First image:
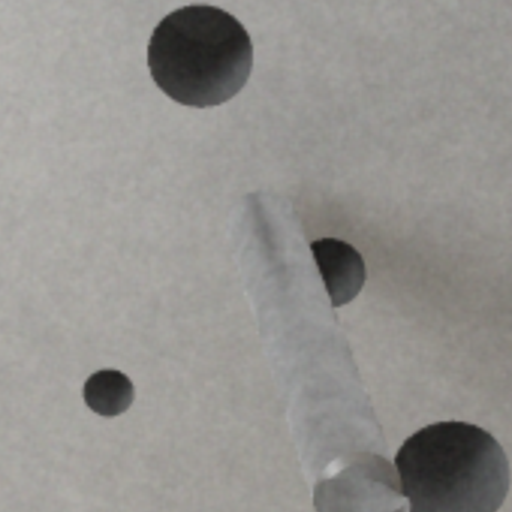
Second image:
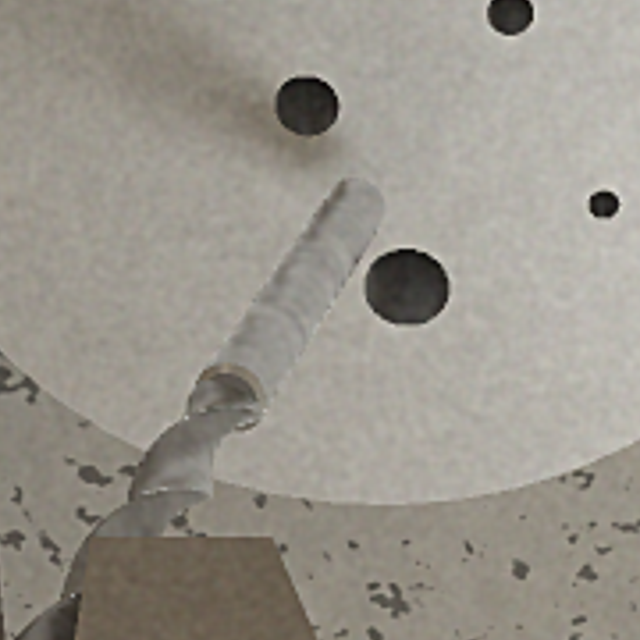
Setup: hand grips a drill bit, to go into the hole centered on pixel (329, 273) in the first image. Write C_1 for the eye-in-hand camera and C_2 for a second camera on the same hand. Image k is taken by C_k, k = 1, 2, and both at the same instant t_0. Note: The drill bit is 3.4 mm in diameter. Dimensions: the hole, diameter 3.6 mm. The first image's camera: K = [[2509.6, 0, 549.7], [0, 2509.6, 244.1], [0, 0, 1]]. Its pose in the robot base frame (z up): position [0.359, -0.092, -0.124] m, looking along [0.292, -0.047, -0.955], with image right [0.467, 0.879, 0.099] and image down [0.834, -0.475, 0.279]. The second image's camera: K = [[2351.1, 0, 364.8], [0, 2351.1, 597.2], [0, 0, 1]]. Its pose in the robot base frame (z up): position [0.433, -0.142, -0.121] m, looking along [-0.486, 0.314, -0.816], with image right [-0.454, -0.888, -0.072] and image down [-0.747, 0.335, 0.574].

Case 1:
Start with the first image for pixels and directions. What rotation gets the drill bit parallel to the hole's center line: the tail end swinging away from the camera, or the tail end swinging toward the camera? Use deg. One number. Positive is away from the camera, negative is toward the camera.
-7
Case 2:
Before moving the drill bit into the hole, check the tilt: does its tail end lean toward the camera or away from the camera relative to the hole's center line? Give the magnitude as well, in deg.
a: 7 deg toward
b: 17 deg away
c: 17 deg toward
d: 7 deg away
d
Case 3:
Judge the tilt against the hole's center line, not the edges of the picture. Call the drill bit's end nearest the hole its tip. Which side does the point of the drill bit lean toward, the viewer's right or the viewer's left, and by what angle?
The viewer's left, 8°
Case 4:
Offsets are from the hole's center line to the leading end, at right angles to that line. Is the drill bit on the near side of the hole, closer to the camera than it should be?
Yes
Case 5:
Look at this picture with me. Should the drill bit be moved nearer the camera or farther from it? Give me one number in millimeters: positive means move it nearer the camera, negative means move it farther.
-3.8 mm
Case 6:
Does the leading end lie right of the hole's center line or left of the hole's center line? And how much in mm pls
left, 3.2 mm
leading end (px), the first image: (260, 221)
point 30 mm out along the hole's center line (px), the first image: (341, 504)
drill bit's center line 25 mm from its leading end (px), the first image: (348, 466)
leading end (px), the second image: (357, 206)
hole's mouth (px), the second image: (306, 106)
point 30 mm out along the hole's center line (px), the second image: (245, 375)
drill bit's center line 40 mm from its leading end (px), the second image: (147, 523)
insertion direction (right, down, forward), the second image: [0.07, -0.57, 0.82]
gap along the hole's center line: 4.1 mm
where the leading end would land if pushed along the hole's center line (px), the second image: (362, 173)
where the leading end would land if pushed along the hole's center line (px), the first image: (261, 197)
